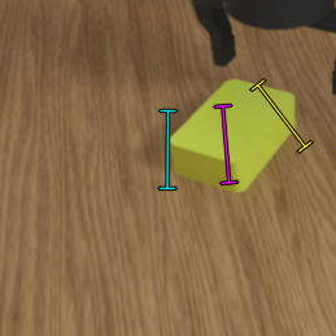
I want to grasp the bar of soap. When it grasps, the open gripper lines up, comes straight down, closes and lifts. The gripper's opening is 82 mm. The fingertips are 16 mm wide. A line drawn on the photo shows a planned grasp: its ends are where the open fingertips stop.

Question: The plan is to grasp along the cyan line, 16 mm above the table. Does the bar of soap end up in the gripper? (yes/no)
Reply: no
